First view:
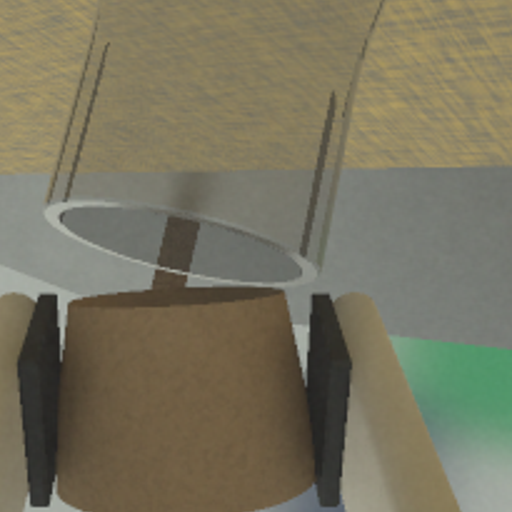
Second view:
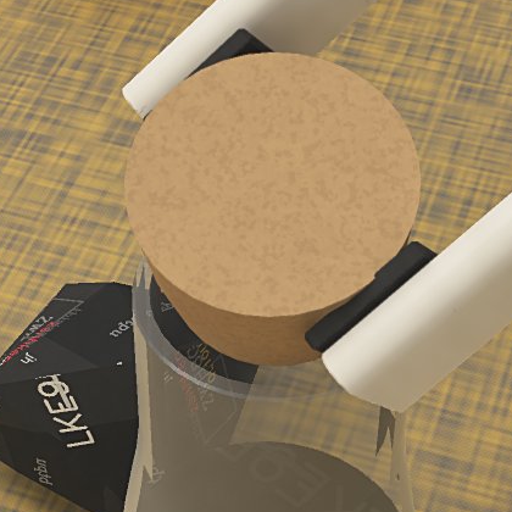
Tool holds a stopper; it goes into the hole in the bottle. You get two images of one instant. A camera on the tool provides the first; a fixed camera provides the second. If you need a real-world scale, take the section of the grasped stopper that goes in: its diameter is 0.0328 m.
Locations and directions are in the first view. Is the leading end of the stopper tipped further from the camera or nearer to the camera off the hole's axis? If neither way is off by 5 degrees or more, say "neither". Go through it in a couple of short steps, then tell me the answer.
If it were straight, the stopper would be seen about 81° from end-on
It's seen about 95° from end-on
Its tail end leans 95 - 81 = 14° further from the camera, so its leading end points nearer to the camera
Answer: nearer
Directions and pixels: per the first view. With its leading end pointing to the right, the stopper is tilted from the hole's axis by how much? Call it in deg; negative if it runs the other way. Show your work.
Leading end at (176, 295)
20 mm back along its center line: (184, 445)
If it were straight, that would be at (141, 446)
The difference has a component of 42.7 px to the right
At about 7.62 px/mm, that's 42.7 / 7.62 = 5.6 mm
Its tail end leans asin(5.6 / 20) = 16° that way, so its leading end points to the left
Answer: -16
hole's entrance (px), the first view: (179, 248)
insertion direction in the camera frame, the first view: [0.22, -0.95, 0.23]
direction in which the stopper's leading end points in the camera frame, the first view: [-0.05, -1.00, -0.01]
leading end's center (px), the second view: (276, 262)
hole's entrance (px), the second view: (274, 290)
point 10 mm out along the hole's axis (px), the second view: (275, 237)
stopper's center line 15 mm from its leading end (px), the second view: (273, 213)
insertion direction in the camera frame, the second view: [0.05, 0.72, 0.70]
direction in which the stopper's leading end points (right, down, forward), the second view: [0.12, 0.42, 0.90]
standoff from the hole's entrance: 6.4 mm
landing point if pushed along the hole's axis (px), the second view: (275, 296)
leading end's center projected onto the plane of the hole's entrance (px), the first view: (186, 250)
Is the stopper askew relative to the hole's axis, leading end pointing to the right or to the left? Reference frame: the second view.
right
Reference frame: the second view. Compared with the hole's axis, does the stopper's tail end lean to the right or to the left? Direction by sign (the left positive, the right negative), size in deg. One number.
2
